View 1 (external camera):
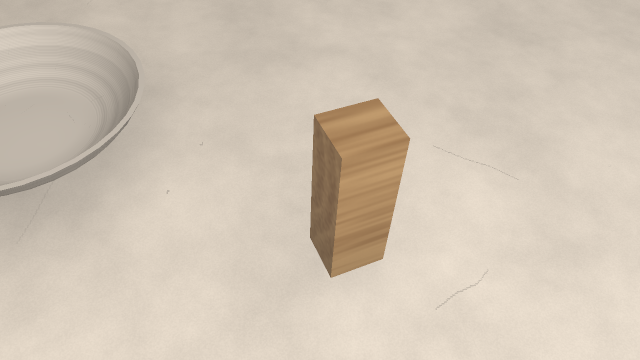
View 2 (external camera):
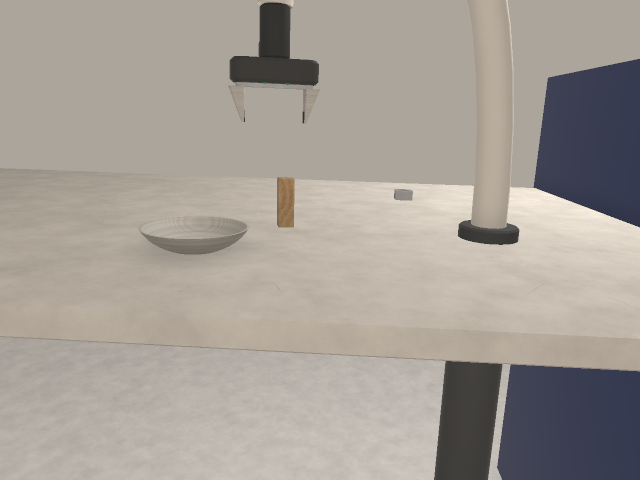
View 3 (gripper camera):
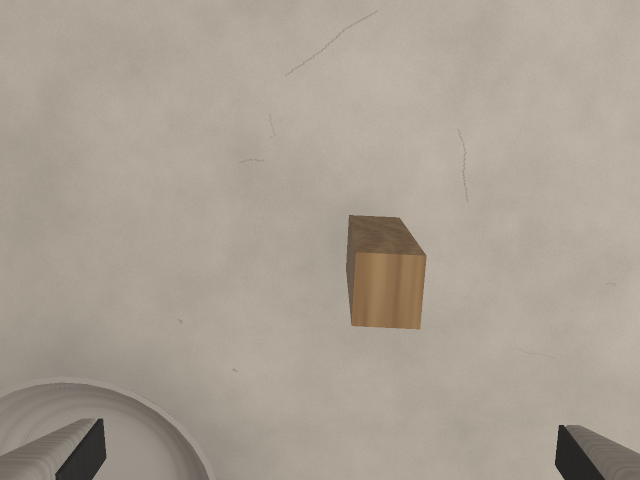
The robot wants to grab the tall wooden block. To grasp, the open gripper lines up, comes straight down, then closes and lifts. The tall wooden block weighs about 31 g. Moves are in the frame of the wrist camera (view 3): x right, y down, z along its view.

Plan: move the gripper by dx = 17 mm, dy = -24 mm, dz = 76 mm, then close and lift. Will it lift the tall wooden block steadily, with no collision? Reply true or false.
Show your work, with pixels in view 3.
Open fingertips: [242, 286] and [511, 289]
Their height above the table: 84 mm
Way in: clear.
Between the pads: nothing. They close 6 mm short of it.
Answer: false

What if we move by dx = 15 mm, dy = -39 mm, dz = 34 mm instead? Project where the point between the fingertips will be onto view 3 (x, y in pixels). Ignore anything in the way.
[383, 245]

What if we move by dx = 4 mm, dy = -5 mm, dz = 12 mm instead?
[346, 399]

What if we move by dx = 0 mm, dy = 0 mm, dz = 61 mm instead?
[326, 369]

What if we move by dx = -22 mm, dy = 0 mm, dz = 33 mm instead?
[243, 395]
